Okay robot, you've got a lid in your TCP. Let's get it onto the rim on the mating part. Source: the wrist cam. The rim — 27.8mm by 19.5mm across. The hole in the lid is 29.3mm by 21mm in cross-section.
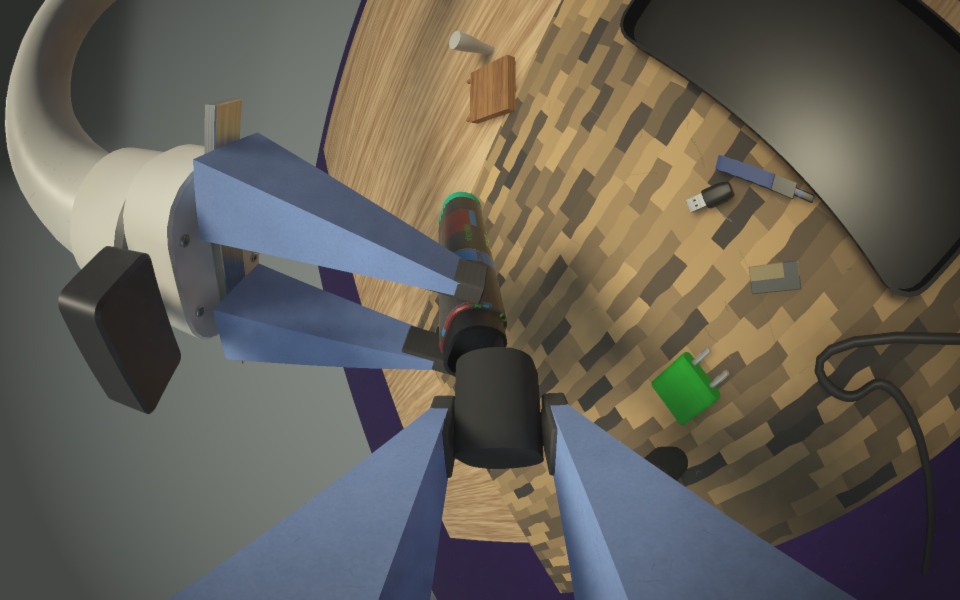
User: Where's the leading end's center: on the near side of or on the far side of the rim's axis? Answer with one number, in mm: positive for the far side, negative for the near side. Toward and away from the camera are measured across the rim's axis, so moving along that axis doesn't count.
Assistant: -2.0
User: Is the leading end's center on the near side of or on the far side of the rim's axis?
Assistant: near side
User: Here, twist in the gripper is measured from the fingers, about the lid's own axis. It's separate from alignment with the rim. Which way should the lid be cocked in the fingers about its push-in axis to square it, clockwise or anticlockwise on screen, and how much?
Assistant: clockwise, 13°
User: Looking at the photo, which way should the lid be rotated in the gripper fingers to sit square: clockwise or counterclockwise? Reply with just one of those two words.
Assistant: clockwise
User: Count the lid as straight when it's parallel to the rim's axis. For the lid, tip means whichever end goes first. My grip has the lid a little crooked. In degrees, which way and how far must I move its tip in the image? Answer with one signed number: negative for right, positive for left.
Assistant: 7°
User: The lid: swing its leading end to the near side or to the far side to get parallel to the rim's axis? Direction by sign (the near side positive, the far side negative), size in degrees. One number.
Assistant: -14
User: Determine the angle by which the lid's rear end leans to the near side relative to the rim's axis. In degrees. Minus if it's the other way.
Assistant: -14
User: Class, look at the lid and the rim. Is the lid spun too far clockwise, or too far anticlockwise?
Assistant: anticlockwise
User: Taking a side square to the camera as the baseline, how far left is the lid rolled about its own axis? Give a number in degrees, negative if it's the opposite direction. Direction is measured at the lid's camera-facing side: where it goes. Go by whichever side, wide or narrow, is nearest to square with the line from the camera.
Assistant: +13
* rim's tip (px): (474, 354)
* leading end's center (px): (498, 370)
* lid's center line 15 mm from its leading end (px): (499, 413)
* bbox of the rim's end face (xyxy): [443, 325, 506, 379]
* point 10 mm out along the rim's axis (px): (477, 376)
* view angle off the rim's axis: 48 degrees
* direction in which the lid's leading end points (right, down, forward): [0.00, -0.82, 0.58]
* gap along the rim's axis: 10.4 mm
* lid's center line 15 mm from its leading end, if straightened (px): (505, 408)
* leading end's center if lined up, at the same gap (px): (477, 377)
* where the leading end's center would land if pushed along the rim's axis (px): (494, 347)
